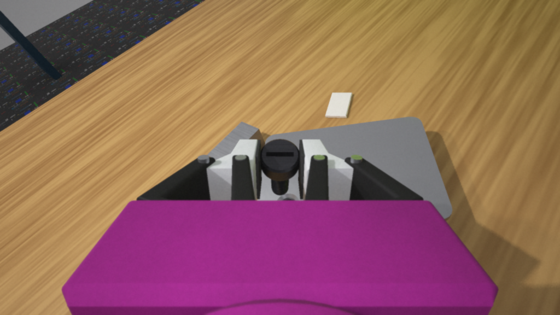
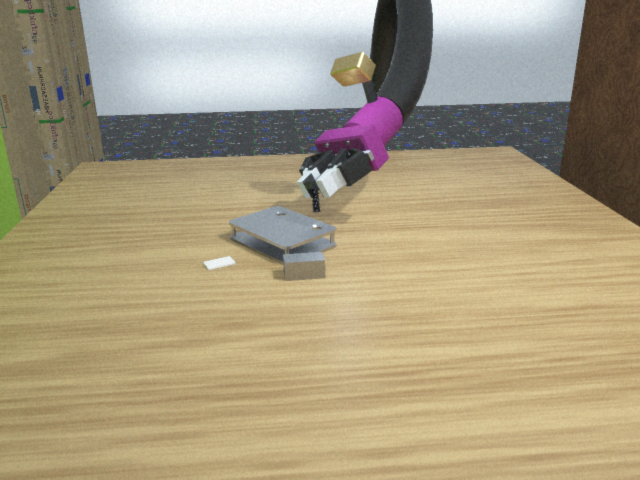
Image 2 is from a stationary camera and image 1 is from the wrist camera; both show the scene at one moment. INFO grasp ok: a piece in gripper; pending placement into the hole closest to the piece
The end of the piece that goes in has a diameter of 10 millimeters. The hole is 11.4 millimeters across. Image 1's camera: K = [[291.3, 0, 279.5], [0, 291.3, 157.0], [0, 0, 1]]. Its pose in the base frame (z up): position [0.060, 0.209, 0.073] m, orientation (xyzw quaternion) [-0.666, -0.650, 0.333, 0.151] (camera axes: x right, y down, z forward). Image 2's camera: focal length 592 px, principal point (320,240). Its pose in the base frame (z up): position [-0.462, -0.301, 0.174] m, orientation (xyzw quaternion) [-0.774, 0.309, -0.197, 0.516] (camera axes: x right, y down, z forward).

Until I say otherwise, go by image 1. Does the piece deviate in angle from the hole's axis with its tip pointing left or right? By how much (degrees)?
10.1° left
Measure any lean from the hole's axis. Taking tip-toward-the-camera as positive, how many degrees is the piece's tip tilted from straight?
-13.8 degrees
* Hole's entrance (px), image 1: (287,203)
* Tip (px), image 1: (279,187)
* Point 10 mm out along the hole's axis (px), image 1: (283,195)
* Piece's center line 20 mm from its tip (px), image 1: (279,171)
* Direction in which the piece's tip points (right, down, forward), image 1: [0.00, 0.52, 0.85]
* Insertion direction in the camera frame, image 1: [0.25, 0.63, 0.73]
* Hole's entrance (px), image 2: (316,227)
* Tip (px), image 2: (316,212)
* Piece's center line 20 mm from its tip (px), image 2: (315,194)
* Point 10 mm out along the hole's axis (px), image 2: (316,219)
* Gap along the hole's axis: 18.4 mm
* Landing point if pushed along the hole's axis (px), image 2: (316,227)
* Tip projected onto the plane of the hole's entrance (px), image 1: (287,204)
